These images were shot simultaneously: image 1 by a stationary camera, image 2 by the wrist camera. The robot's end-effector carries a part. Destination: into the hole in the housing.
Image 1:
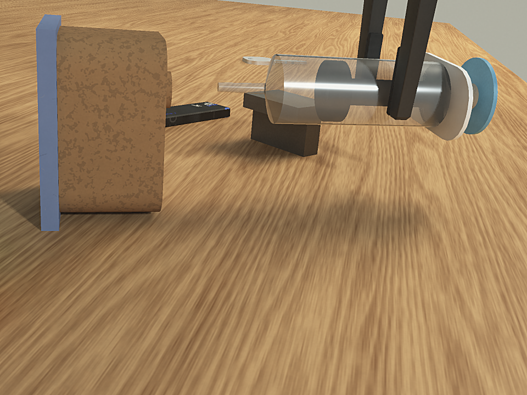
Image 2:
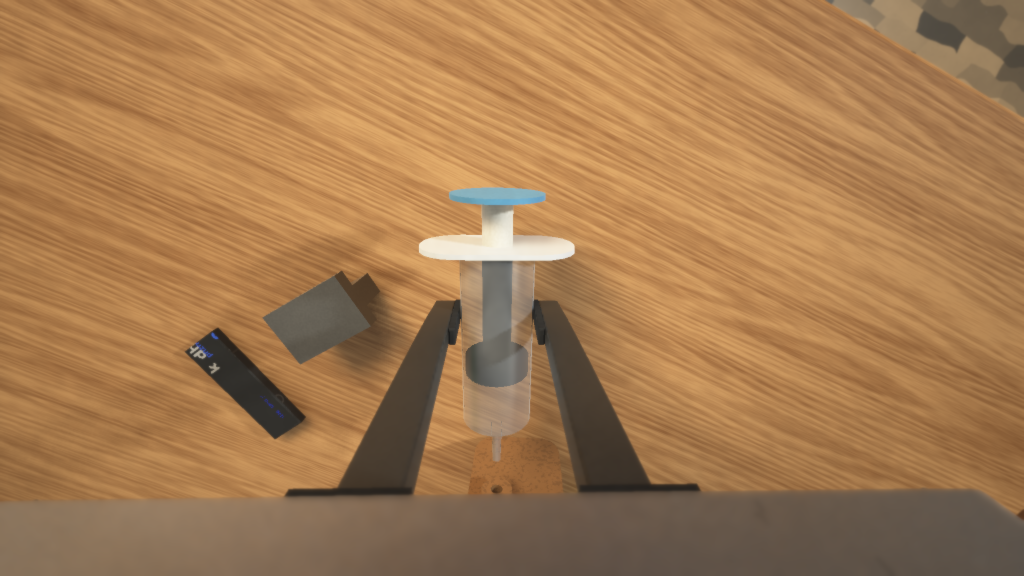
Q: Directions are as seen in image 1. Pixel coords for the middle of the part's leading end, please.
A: (218, 87)
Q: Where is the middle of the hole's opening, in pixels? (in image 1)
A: (169, 89)
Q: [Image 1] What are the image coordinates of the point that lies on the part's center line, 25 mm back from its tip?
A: (291, 89)
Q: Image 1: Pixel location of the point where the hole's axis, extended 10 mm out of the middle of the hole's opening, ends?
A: (200, 91)
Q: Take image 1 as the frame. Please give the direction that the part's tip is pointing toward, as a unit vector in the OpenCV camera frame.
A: [-0.97, 0.01, -0.25]
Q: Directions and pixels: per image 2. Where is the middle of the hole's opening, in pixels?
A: (496, 489)
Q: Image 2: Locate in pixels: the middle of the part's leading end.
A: (496, 458)
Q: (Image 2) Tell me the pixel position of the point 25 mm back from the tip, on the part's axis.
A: (496, 399)
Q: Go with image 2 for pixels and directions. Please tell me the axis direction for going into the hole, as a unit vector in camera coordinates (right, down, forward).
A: [-0.02, 0.94, 0.33]
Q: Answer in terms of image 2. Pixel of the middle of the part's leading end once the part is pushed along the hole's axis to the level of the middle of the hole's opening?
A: (496, 492)
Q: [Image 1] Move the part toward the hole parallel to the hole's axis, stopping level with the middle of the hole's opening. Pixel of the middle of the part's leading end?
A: (170, 85)
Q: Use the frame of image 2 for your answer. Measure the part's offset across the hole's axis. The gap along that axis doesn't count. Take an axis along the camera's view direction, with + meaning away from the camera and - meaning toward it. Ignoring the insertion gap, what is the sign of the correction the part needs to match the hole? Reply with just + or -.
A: +
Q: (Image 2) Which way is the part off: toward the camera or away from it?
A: Toward the camera, 1.5 mm.
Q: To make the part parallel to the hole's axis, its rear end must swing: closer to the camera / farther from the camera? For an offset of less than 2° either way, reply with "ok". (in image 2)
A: ok
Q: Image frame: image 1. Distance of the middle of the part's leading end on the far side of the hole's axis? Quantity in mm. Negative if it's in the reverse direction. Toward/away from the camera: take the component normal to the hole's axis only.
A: -0.2
